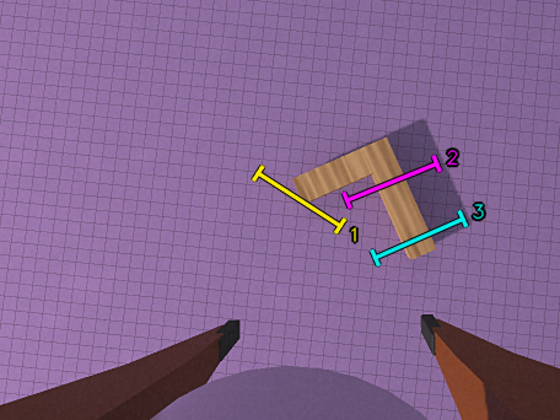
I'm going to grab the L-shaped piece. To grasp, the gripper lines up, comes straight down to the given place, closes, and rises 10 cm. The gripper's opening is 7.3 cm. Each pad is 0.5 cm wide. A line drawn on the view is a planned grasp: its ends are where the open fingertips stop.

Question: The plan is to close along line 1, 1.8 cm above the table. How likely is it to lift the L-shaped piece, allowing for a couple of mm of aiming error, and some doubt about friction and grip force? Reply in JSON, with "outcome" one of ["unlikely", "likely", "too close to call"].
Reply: {"outcome": "unlikely"}
